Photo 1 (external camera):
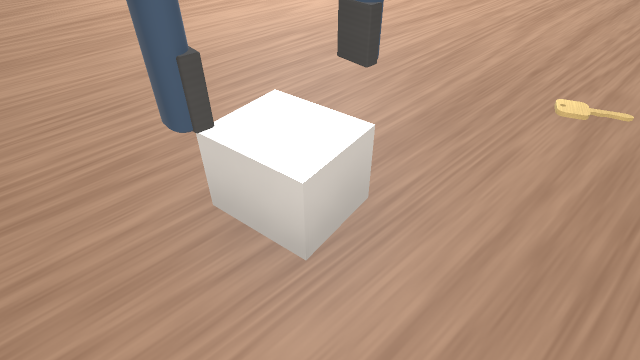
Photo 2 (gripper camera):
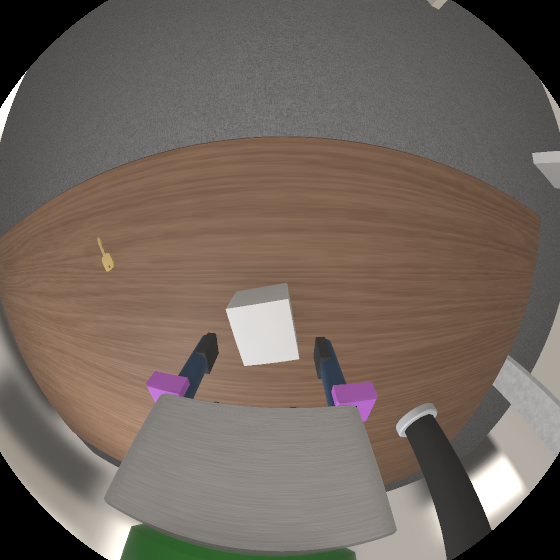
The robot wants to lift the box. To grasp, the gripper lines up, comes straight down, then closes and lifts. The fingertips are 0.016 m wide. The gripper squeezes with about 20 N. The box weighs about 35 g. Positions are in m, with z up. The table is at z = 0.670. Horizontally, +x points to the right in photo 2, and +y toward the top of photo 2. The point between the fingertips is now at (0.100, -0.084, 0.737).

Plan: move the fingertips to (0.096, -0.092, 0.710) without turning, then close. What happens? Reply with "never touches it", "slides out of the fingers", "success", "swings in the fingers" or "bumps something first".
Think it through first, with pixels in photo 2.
Open fingertips: (223, 334) and (305, 337)
Their height above the table: 0.040 m
Way in: clear.
The fingers overlap it by 0.004 m from their tips.
Width at the pads: 0.056 m
Once gripped, the pads press on it about 10° from head-on.
Weight: about 35 g
Center of mass: (265, 324), 0.004 m horizontally from the middle of where it's gripped
The pads can hold that.
Answer: success

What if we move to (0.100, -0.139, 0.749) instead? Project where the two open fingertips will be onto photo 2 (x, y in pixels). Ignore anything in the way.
(224, 400) and (310, 404)

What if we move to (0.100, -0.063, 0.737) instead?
(214, 320) and (316, 323)

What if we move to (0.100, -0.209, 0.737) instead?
(237, 430) and (303, 433)

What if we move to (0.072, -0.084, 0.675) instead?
(209, 309) and (278, 312)
